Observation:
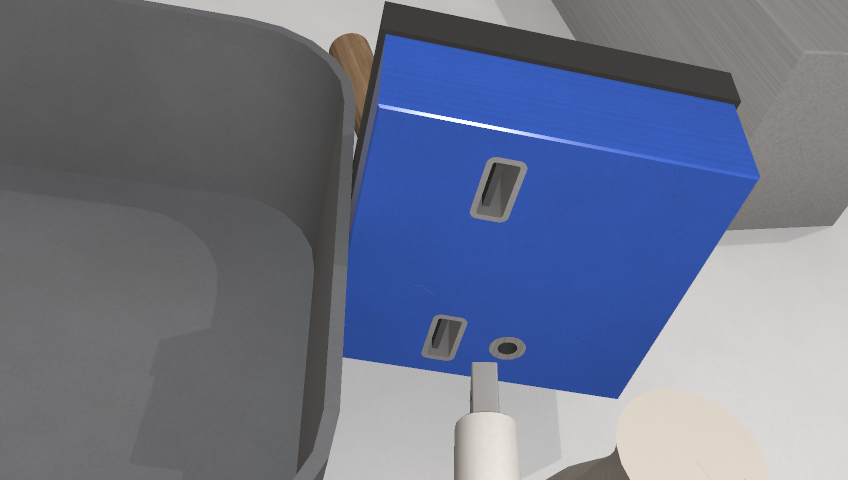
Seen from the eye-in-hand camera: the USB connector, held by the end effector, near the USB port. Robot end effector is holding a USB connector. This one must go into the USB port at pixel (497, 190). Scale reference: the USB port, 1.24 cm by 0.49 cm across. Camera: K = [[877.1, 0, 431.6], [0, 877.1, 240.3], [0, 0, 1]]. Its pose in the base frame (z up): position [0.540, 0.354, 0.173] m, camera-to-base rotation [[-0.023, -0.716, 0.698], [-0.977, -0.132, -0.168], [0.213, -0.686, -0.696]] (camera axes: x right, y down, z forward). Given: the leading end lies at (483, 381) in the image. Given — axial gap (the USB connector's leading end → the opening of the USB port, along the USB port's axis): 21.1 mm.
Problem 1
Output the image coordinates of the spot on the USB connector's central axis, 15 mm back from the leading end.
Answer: (485, 454)
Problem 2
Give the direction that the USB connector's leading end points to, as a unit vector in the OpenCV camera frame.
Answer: [0.02, -0.70, 0.71]
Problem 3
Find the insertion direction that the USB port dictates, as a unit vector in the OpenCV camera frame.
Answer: [0.03, -0.71, 0.71]
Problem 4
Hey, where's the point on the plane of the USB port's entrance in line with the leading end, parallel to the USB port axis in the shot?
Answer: (481, 293)
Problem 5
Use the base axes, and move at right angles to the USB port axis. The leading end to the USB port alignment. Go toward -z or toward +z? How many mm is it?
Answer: +z, 26.9 mm
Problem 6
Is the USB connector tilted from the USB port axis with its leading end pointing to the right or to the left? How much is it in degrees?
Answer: left, 1°
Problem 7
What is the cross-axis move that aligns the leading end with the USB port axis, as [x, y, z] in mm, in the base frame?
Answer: [0.2, 4.0, 26.9]
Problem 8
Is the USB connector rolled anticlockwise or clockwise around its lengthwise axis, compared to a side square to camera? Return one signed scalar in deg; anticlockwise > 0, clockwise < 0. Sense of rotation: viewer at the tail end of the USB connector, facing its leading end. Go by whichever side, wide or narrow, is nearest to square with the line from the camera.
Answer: -3
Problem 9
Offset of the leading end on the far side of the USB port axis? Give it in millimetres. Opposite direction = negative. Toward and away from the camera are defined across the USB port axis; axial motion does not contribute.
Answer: 27.0
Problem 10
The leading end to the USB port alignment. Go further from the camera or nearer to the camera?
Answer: nearer
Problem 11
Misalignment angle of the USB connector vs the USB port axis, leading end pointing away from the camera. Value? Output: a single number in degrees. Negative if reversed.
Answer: 1
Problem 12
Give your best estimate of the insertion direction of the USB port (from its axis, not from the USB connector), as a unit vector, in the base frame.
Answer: [1.00, -0.05, 0.00]
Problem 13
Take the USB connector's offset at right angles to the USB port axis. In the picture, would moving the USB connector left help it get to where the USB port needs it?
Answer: No
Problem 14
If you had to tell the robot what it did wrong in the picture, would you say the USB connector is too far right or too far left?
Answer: I'd say it's too far left.
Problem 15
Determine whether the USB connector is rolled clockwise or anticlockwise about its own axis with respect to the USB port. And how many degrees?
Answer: anticlockwise, 12°
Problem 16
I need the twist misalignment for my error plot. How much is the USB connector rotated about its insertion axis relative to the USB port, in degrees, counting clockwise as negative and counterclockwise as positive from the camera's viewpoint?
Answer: 12°
